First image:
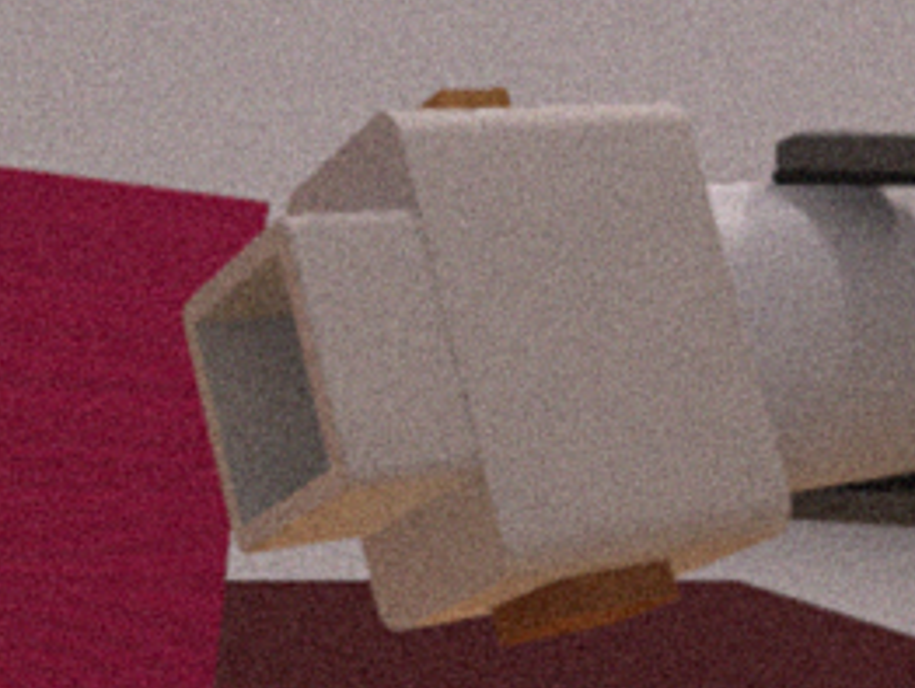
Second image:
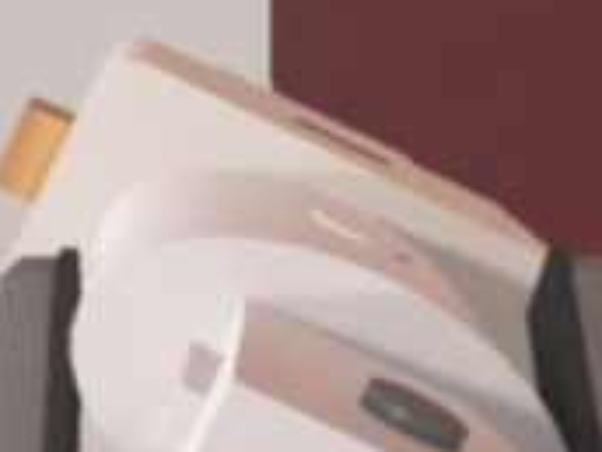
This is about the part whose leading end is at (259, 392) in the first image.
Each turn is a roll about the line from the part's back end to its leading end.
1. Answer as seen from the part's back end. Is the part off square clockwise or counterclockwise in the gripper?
clockwise
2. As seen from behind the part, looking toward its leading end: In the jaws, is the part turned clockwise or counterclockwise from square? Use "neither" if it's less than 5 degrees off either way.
clockwise
